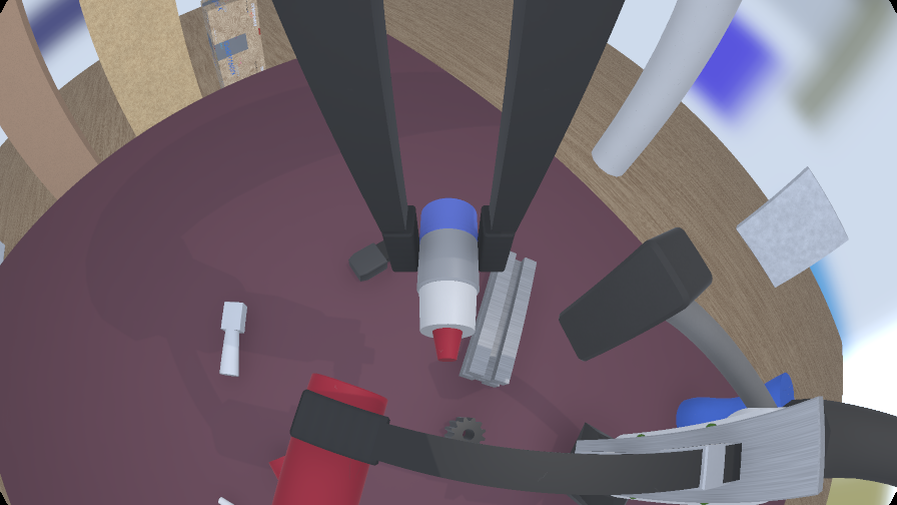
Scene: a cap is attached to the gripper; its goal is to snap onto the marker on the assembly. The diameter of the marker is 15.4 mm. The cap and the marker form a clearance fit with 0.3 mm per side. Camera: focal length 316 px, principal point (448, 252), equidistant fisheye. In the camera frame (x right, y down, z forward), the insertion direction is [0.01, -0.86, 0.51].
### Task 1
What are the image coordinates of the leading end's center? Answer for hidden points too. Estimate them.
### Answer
(350, 387)
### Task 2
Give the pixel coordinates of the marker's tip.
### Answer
(447, 360)
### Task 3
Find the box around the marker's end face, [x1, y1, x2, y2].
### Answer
[437, 358, 456, 361]
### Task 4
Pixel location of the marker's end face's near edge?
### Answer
(448, 358)
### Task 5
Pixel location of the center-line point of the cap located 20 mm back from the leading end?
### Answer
(326, 462)
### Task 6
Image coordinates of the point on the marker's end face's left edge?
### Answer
(437, 359)
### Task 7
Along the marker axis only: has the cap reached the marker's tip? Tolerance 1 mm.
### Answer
No
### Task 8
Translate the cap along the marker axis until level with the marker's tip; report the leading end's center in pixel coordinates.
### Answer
(353, 354)
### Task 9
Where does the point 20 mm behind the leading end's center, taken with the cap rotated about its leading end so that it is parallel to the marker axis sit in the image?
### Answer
(345, 466)
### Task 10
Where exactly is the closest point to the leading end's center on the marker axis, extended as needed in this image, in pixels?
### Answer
(446, 393)
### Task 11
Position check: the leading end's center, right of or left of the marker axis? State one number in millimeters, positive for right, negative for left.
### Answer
-23.3
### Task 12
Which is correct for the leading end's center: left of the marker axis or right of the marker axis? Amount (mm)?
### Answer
Left, 23.3 mm
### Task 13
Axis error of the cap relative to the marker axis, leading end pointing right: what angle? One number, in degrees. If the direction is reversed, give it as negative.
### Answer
12
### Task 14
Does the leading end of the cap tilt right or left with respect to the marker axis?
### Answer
Right
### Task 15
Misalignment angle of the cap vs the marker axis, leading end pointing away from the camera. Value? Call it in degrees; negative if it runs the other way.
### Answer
1
